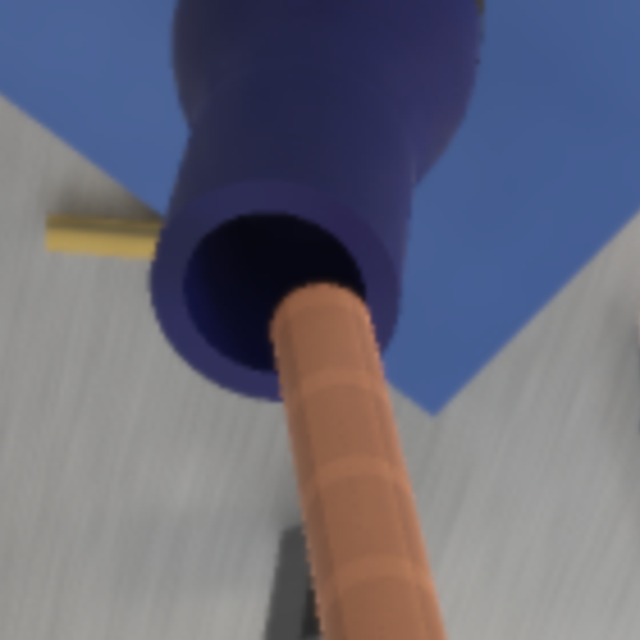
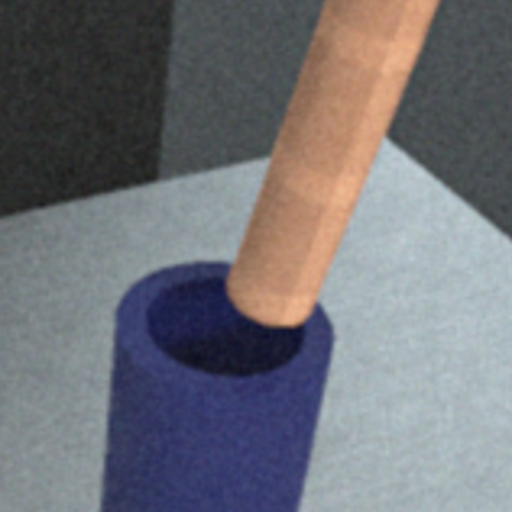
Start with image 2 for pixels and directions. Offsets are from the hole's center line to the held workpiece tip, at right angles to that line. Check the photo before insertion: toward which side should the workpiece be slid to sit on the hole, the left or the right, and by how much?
The left, 4.4 mm

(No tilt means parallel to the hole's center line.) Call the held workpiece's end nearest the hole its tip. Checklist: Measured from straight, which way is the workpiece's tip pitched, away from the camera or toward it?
The tip is pitched 5° away from the camera.

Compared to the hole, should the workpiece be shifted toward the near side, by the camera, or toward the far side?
Toward the far side, 3.0 mm.

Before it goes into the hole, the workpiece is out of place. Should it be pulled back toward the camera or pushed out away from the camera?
Pushed out

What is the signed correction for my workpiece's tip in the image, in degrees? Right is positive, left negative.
9°

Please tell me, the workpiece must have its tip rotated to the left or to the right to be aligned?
To the right.

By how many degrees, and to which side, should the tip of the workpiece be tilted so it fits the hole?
9° to the right
